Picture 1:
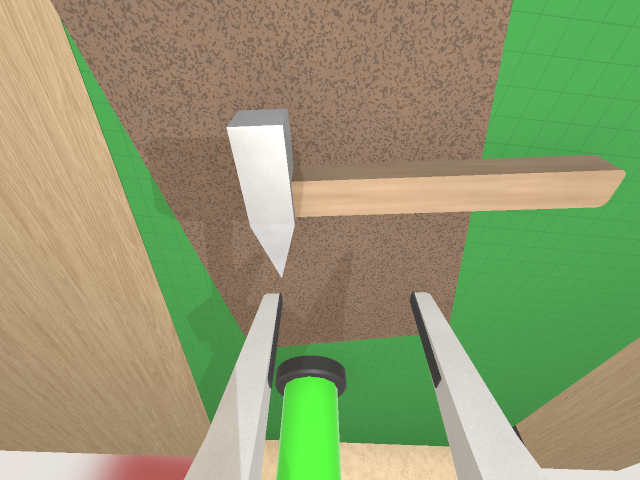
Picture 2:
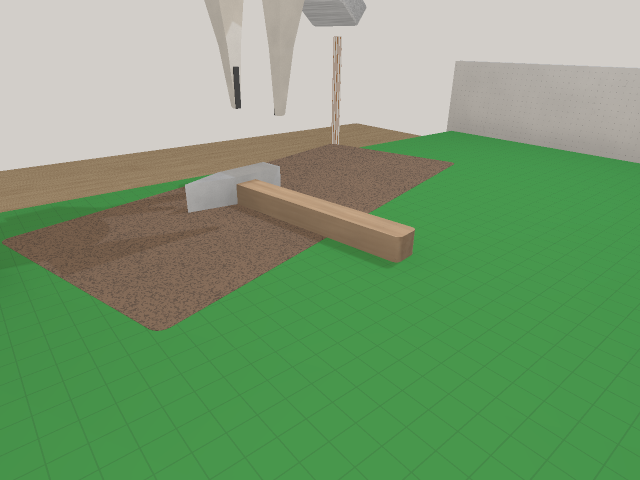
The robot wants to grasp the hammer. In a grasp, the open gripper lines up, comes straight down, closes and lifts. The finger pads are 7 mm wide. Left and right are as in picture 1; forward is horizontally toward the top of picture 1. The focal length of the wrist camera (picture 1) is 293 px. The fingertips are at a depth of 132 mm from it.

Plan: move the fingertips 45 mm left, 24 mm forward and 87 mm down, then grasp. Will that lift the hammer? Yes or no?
Yes

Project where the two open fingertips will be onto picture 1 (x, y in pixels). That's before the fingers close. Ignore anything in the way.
(222, 163) and (314, 162)

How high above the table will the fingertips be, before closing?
12 mm

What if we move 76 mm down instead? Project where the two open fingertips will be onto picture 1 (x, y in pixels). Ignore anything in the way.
(294, 205) and (383, 204)

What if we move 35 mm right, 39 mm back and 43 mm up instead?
(361, 436) and (499, 436)

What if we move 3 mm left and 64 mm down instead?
(287, 215) and (380, 214)

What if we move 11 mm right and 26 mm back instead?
(307, 330) and (421, 330)
